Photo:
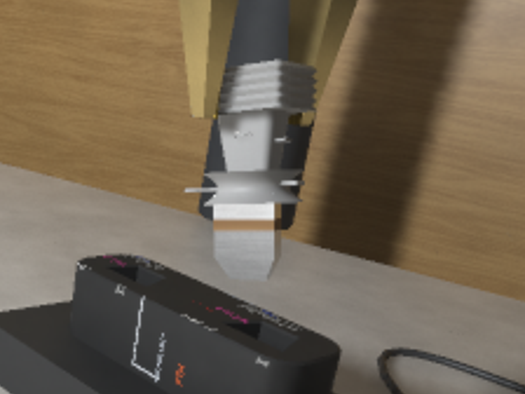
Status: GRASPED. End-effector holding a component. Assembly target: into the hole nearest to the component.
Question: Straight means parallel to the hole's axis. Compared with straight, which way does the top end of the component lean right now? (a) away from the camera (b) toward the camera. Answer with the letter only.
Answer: a
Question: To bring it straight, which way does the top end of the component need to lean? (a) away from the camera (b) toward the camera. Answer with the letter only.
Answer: b
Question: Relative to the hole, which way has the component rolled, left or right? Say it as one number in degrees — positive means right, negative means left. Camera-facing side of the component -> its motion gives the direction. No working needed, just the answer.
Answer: 8
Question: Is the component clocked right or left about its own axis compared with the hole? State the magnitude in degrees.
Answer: Right, 8 degrees
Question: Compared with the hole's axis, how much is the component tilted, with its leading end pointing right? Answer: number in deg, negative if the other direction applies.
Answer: 11
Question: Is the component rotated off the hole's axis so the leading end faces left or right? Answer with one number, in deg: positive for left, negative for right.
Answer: -11
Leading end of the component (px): (253, 279)
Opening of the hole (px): (265, 332)
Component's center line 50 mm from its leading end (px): (253, 112)
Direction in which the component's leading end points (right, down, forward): [0.03, 0.99, 0.14]
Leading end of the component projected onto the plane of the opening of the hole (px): (244, 326)
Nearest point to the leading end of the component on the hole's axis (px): (275, 284)
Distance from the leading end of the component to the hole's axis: 6.9 mm
